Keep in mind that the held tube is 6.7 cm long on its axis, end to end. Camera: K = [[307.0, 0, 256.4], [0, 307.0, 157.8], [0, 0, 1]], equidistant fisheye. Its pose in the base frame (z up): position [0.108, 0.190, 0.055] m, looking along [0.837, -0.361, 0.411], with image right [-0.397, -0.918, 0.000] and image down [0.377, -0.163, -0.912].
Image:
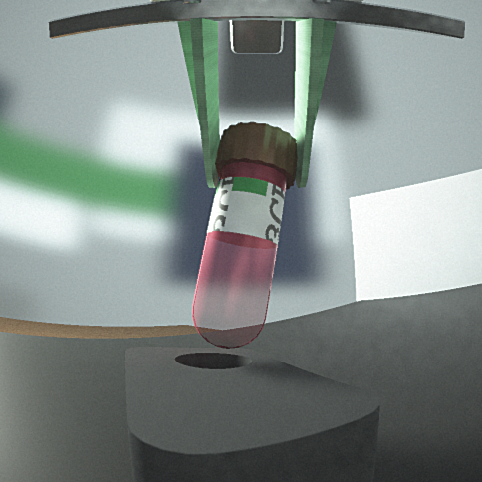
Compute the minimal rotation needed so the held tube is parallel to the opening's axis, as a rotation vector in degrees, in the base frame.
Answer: [-9, 2, 0]
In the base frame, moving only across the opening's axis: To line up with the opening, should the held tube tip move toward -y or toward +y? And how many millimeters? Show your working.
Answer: Move to the right ≈ -2.8 mm, along [-0.28, -0.96, 0.00]
Move further from the camera ≈ 1.9 mm, along [0.96, -0.28, 0.00]
y: -2.8 × -0.96 + 1.9 × -0.28 = 2.2 mm
Final answer: +y, 2.2 mm
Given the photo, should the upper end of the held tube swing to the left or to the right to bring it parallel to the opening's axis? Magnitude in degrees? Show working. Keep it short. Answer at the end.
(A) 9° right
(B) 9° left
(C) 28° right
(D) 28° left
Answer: Bottom at [223, 346]
50 mm back along its center line: [251, 190]
If it were straight, that would be at [226, 186]
The difference has a component of 25.4 px to the right
At about 3.1 px/mm, that's 25.4 / 3.1 = 8.2 mm
Its upper end leans asin(8.2 / 50) = 9° that way, so its bottom points to the left
Final answer: B
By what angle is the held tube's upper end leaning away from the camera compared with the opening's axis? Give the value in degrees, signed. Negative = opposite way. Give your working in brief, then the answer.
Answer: Bottom at [223, 346]
50 mm back along its center line: [251, 190]
If it were straight, that would be at [226, 186]
The difference has a component of 0.7 px further from the camera
At about 1.01 px/mm, that's 0.7 / 1.01 = 0.7 mm
Its upper end leans asin(0.7 / 50) = 1° that way, so its bottom points nearer to the camera
Final answer: 1
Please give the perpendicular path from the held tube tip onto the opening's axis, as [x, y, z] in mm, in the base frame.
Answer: [2.7, 2.2, 0.0]
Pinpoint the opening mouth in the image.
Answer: [213, 360]
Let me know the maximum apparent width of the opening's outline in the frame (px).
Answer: 77 px
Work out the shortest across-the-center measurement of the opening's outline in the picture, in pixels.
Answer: 17 px
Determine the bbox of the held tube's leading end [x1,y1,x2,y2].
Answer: [215, 344, 230, 348]
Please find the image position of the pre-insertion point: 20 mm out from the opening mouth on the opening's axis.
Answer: [213, 296]
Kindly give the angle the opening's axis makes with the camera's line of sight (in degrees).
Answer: 77°
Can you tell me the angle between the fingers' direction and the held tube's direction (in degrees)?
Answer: 50°
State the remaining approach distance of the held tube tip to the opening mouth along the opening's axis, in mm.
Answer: 4.8 mm
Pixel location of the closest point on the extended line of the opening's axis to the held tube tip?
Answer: [213, 345]
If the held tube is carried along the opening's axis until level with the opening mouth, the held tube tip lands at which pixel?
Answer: [223, 361]
